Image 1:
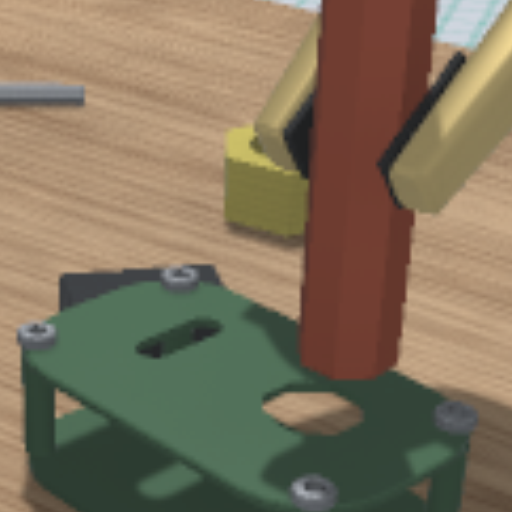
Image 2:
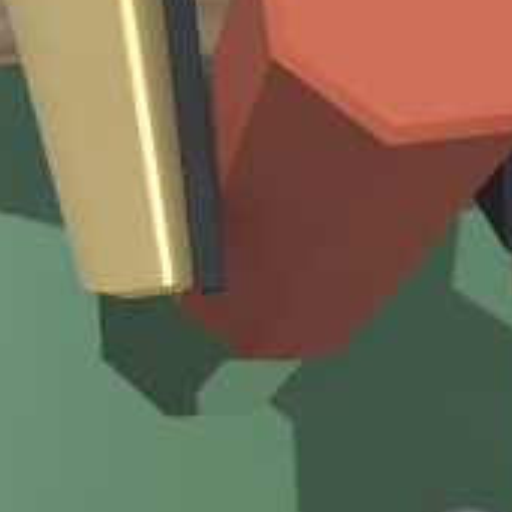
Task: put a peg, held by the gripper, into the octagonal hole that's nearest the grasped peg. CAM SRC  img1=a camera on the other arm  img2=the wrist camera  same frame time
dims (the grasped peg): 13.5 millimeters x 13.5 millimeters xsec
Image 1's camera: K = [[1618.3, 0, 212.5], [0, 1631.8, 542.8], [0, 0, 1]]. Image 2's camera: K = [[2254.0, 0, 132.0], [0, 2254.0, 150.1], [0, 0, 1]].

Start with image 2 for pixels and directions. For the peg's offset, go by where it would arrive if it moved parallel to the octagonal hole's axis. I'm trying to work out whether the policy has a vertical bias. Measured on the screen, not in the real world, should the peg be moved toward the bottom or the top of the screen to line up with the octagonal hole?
Bottom

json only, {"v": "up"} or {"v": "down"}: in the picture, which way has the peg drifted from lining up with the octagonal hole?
{"v": "up"}

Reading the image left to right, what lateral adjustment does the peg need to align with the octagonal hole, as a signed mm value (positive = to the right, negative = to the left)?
-3.9 mm

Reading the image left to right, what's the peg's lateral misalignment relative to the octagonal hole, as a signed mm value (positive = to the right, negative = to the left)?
+3.9 mm

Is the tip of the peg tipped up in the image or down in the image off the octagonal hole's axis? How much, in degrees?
Up, 1.1°

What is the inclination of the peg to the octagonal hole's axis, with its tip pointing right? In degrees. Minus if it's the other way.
-0.8

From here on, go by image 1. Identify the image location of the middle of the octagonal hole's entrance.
(313,407)

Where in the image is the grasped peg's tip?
(347,357)

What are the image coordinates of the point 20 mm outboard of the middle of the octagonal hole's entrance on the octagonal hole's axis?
(323,279)

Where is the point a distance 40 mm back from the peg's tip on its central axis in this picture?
(372,75)

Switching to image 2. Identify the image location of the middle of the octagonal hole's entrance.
(205,309)

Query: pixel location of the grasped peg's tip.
(275,253)

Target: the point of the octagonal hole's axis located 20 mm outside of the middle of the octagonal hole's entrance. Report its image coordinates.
(226,246)

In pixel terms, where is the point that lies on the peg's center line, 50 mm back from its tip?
(401,26)

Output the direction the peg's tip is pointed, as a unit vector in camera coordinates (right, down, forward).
[-0.04, 0.23, 0.97]

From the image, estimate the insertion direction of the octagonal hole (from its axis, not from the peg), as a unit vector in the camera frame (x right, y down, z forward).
[-0.03, 0.25, 0.97]

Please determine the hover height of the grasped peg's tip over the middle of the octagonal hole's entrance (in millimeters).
9.2 mm

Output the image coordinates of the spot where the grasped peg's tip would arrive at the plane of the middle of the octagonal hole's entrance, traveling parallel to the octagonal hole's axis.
(262,281)

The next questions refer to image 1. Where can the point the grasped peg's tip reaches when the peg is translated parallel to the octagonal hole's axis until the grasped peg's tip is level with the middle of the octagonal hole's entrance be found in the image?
(341,414)
